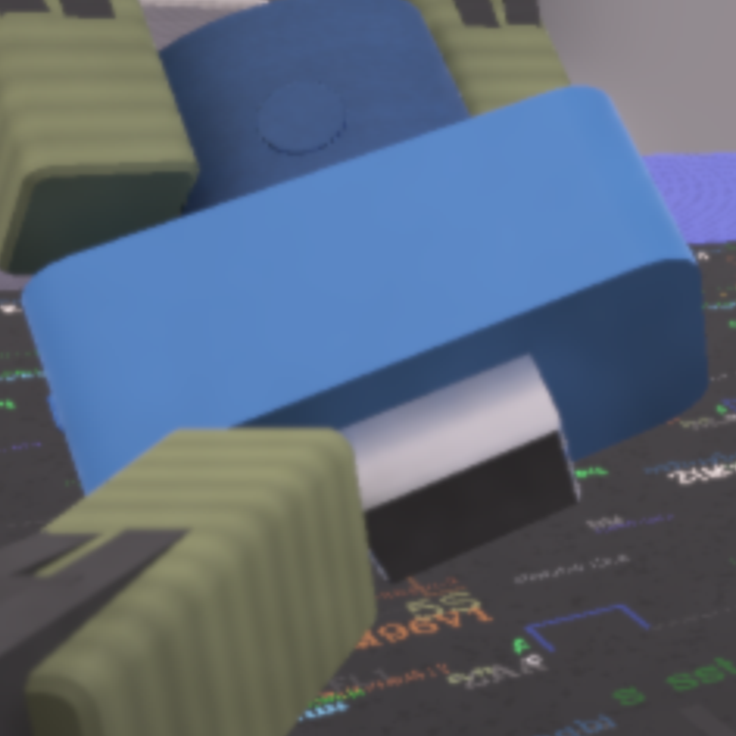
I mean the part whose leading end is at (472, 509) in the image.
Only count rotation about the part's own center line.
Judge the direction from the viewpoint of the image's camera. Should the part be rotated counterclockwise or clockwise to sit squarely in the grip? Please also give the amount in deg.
29° clockwise
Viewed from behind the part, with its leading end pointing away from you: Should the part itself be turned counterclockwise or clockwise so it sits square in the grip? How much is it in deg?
29° counterclockwise
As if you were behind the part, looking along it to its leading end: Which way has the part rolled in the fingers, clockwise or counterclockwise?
clockwise
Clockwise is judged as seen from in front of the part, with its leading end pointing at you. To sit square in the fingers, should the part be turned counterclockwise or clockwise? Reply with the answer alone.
clockwise
